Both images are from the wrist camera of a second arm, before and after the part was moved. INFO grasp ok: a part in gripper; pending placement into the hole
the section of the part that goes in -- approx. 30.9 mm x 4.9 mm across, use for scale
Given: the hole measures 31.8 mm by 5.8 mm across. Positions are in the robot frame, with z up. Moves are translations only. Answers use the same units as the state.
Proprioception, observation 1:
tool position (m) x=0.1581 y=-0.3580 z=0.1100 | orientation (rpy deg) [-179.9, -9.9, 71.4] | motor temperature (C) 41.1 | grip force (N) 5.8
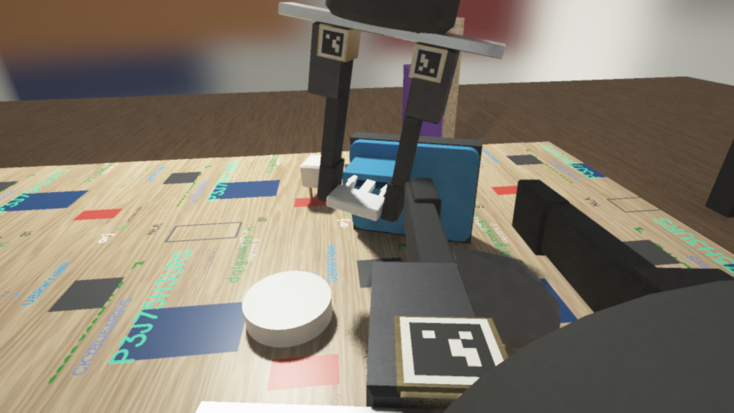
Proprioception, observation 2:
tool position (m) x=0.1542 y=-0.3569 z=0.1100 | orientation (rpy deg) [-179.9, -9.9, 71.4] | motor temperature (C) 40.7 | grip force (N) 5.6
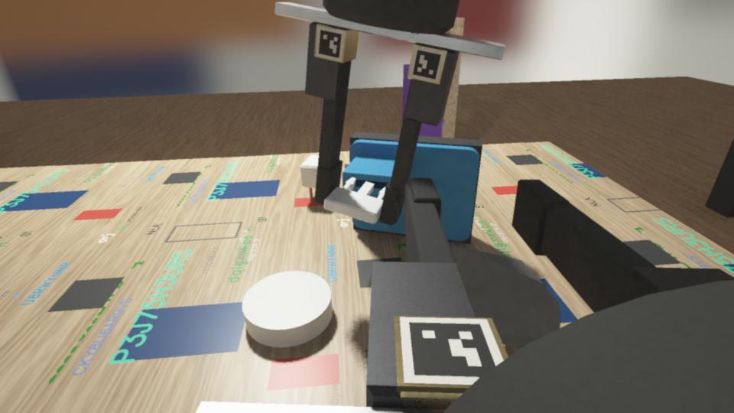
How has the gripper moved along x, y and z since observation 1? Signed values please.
x=-0.0039 y=0.0011 z=0.0000
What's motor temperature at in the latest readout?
40.7 C
